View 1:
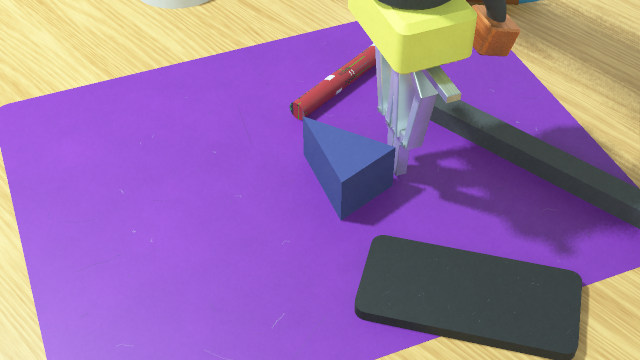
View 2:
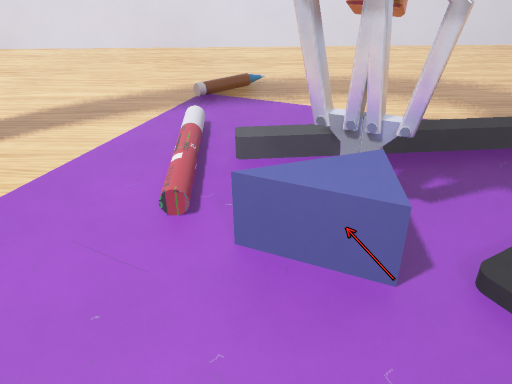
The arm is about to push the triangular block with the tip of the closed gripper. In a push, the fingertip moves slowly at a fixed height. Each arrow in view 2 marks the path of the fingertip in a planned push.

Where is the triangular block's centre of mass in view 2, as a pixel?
[336, 211]
